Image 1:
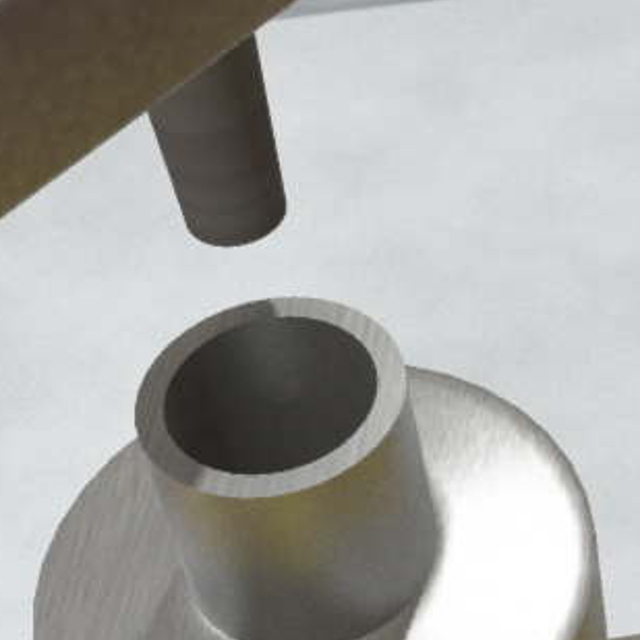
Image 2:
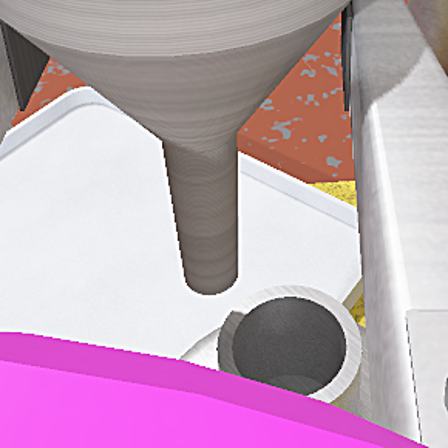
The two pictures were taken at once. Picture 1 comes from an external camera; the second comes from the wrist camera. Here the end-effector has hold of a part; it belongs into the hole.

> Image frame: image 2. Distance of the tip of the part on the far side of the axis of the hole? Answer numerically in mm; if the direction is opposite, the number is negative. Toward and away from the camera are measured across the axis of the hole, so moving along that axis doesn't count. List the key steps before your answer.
Image 2: bottom at (211, 272), hole at (289, 344)
Image 1: bottom at (236, 212), hole at (271, 393)
Let g be the gap along the axis, d the offset away from image 2's camera, and s the offset to the right in image 2
s ≈ -13.9 mm
In image 2 it looks 12.8 mm out along the axis: 0.59 g + 0.81 d + 0.06 s = 12.8
In image 1 it looks 1.3 mm across the axis (right is positive): 0.86 d + 0.51 s = 1.3
Solving: g = 9.7 mm, d = 9.8 mm
So: 9.8
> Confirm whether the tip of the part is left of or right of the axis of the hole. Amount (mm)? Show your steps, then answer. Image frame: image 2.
Bottom at (211, 272), hole at (289, 344)
Gap along the axis ≈ 9.8 mm
Pushed straight in, it lands at (214, 307)
Its miss has a component of 72.5 px left
Scale that way ≈ 5.21 px/mm
Offset = 72.5 / 5.21 = 13.9 mm
So: 13.9 mm left
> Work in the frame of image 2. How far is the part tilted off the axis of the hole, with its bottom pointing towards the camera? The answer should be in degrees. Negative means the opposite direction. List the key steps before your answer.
Bottom at (211, 272)
50 mm back along its center line: (192, 57)
If it were straight, that would be at (192, 57)
The difference has a component of 0.1 px closer to the camera
At about 3.56 px/mm, that's 0.1 / 3.56 = 0.0 mm
Its rear end leans asin(0.0 / 50) = 0° that way
So: 0
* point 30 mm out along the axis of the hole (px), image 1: (212, 174)
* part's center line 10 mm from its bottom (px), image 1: (217, 139)
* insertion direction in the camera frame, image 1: [0.01, 0.70, 0.71]
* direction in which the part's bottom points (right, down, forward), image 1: [0.01, 0.70, 0.71]
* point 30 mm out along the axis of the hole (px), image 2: (287, 229)
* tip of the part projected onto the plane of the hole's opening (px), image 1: (253, 278)
